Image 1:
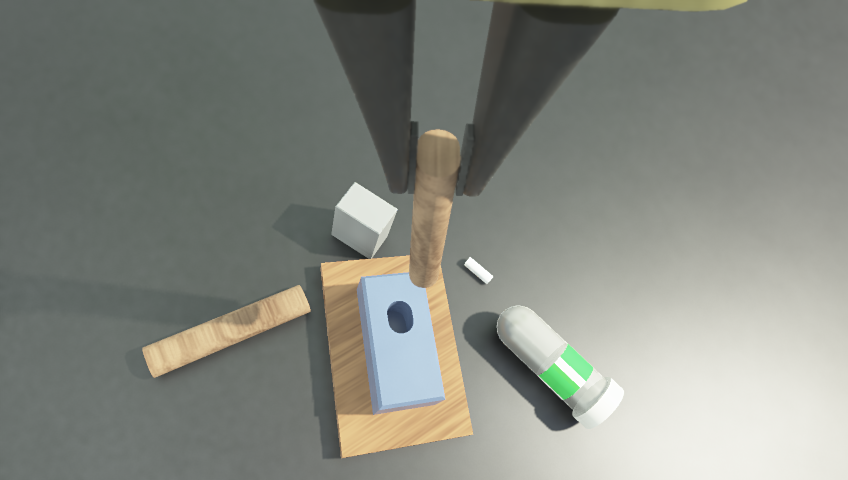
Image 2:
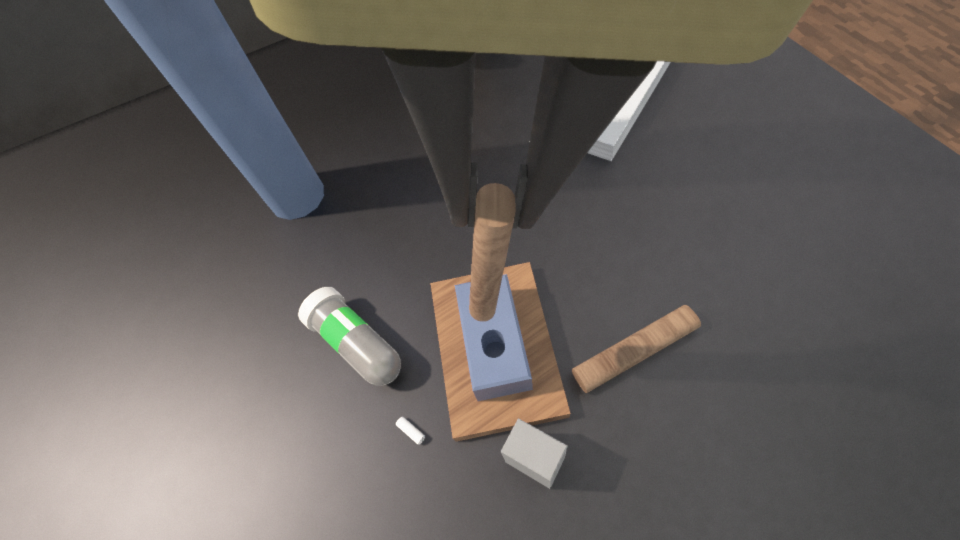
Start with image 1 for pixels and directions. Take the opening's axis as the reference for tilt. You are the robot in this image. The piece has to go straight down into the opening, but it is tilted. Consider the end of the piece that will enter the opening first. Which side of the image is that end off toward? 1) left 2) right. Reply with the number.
2
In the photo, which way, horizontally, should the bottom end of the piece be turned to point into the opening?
Left
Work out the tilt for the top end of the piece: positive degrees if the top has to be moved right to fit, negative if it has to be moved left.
+9.2°
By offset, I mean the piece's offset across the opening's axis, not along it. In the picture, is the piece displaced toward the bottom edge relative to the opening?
No
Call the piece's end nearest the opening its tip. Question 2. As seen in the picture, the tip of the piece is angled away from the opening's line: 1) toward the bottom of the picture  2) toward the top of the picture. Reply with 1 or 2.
1
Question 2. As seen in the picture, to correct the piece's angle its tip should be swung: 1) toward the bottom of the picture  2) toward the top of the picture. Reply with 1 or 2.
2
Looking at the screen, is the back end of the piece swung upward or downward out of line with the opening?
upward
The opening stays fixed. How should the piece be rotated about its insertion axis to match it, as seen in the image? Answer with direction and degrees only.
counterclockwise 11.0 degrees
